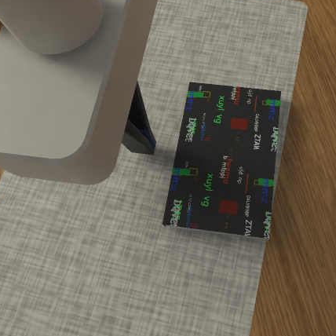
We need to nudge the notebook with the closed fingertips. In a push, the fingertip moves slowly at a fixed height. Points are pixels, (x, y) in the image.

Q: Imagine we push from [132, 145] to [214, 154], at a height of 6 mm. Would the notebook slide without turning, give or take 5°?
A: Yes
